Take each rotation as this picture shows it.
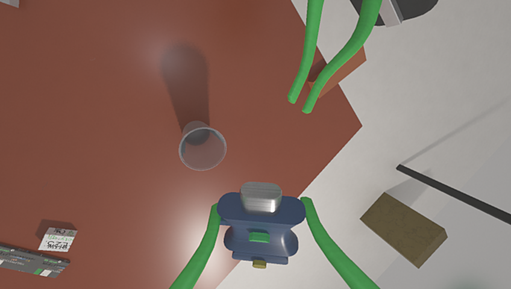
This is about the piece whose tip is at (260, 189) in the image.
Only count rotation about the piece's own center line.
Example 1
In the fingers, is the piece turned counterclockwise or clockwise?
Clockwise
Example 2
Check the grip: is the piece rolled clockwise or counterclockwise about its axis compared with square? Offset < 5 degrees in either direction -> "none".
Clockwise
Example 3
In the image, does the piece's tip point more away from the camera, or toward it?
Toward
